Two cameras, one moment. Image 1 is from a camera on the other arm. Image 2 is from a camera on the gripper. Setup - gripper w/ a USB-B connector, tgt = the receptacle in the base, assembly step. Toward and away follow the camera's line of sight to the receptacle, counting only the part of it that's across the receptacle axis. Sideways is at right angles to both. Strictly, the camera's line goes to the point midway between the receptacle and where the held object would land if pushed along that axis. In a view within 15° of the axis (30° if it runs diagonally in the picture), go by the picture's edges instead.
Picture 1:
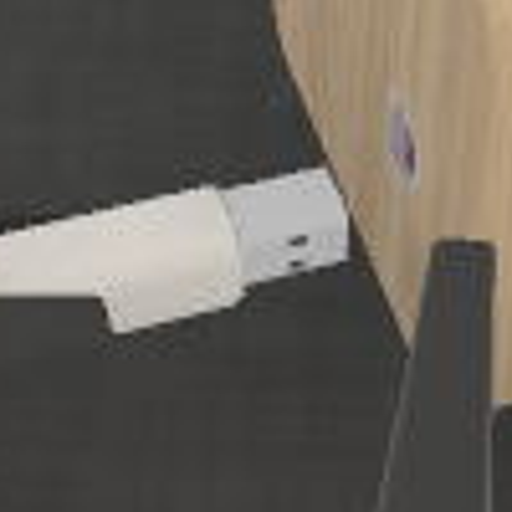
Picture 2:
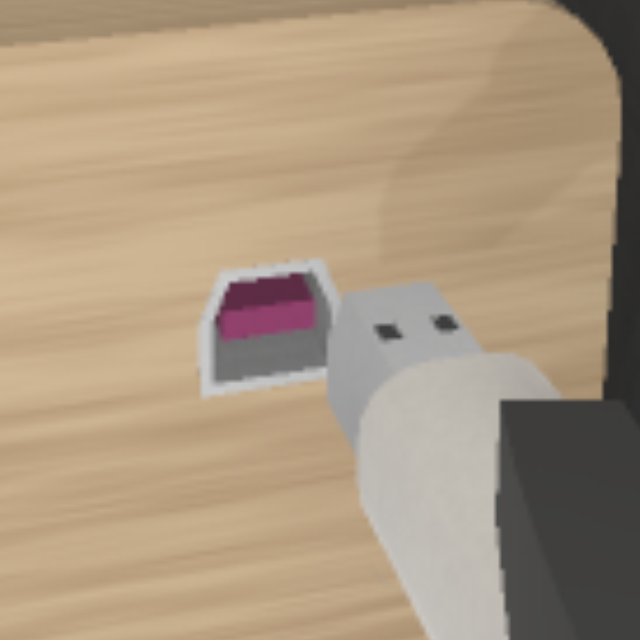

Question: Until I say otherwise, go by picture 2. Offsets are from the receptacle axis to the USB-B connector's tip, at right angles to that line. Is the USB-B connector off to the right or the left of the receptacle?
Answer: It's off to the right.

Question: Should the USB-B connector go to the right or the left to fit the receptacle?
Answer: It should go to the left.
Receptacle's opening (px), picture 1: (402, 146)
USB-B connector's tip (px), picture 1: (337, 216)
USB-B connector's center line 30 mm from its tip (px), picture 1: (57, 284)
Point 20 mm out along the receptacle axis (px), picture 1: (218, 180)
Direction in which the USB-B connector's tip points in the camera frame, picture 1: [0.92, -0.19, 0.34]
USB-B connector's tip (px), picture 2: (387, 338)
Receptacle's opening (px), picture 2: (271, 326)
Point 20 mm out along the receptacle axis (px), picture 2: (357, 513)
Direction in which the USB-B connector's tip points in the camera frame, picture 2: [-0.26, -0.25, 0.93]
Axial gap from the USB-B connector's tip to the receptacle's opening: 7.9 mm
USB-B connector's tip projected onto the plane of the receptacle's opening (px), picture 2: (351, 276)
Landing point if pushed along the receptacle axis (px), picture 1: (408, 202)

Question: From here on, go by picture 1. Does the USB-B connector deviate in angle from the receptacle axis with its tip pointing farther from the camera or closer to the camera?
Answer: Farther

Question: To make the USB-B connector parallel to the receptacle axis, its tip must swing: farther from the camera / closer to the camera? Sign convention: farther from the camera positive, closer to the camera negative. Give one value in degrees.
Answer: -2
